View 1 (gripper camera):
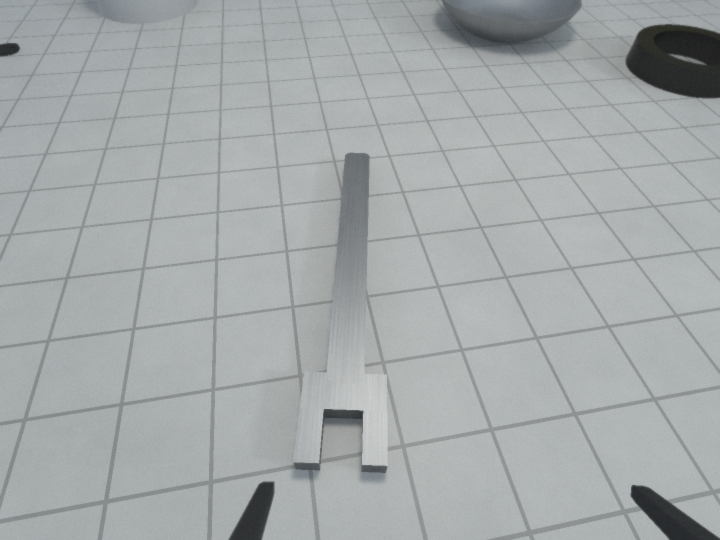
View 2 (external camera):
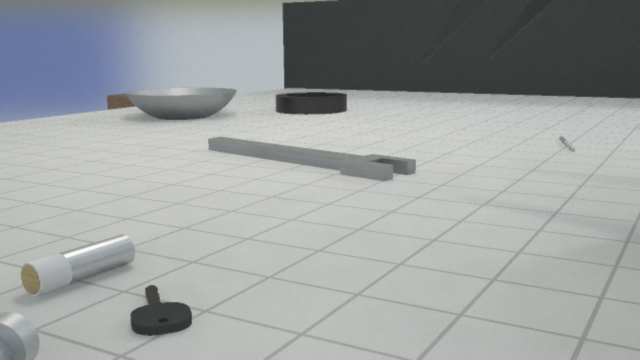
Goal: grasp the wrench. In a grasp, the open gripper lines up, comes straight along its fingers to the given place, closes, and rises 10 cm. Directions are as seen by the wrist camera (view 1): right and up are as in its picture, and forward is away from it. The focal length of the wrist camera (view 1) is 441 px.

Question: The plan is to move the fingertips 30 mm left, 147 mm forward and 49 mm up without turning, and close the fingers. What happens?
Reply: It's held firmly, and lifts cleanly.

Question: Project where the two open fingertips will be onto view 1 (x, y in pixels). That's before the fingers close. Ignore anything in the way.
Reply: (271, 282) and (428, 285)

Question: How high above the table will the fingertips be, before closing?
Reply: 5 mm

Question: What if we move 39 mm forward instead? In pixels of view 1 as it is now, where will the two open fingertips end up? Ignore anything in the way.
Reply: (295, 432) and (561, 436)

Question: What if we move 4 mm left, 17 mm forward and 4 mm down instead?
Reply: (273, 472) and (584, 475)

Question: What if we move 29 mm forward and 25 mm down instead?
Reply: (291, 520) and (576, 523)

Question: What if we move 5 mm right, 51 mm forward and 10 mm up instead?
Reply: (313, 393) and (560, 397)

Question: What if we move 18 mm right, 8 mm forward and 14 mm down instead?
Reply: (345, 521) and (677, 524)

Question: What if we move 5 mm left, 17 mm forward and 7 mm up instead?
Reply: (269, 433) and (579, 437)
